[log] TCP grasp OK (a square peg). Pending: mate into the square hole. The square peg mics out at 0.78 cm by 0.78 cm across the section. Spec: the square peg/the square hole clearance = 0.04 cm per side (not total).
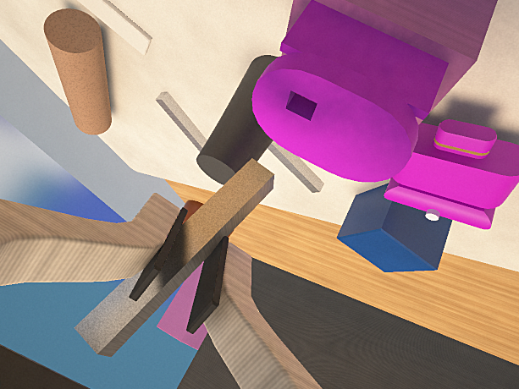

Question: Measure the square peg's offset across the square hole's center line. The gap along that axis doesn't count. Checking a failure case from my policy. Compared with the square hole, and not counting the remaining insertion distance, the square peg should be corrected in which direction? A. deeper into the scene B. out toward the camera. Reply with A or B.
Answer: B
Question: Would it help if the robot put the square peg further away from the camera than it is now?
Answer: No
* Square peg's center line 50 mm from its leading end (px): (116, 319)
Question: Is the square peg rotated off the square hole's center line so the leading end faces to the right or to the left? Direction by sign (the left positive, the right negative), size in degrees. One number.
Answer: -13
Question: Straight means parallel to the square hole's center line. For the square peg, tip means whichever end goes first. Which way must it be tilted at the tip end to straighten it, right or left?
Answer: left
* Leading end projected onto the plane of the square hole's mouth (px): (299, 112)
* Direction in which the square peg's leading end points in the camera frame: [0.65, -0.66, 0.38]
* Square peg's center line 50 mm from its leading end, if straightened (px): (156, 351)
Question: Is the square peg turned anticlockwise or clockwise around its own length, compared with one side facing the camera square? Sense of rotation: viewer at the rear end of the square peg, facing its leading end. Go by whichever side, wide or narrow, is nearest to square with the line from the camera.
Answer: Anticlockwise
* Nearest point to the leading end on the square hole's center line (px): (263, 168)
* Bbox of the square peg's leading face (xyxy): [252, 158, 274, 188]
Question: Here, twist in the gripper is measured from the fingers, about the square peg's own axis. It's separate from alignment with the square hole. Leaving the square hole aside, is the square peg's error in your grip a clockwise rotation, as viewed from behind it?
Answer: No
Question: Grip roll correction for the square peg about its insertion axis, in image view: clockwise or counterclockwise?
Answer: clockwise
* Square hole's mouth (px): (300, 106)
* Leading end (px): (262, 173)
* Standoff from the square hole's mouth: 24.0 mm
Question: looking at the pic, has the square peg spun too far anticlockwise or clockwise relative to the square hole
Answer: anticlockwise
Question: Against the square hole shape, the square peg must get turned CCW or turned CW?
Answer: CW
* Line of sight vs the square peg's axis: 66°
